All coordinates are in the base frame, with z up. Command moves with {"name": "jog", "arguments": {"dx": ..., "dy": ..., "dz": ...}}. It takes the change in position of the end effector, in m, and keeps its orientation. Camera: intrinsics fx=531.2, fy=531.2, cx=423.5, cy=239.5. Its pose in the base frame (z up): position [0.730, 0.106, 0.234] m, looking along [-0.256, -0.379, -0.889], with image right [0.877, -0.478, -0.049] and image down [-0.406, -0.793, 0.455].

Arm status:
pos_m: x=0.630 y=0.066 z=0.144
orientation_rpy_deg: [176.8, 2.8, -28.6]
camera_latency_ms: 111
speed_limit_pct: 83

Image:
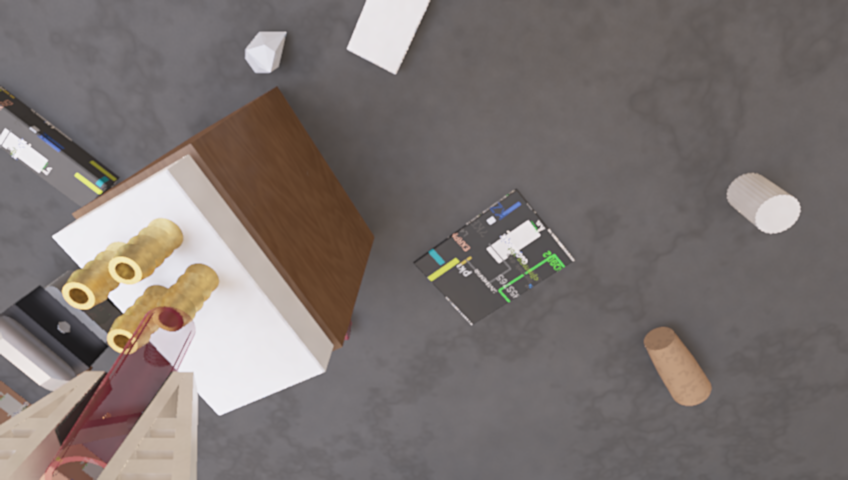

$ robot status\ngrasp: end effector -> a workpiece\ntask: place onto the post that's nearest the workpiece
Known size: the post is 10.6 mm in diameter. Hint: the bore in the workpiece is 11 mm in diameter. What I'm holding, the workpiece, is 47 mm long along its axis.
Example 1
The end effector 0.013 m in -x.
{"name": "jog", "arguments": {"dx": -0.013, "dy": 0.000, "dz": 0.000}}

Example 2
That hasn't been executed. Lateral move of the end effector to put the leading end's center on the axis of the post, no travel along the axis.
{"name": "jog", "arguments": {"dx": -0.001, "dy": 0.001, "dz": 0.000}}
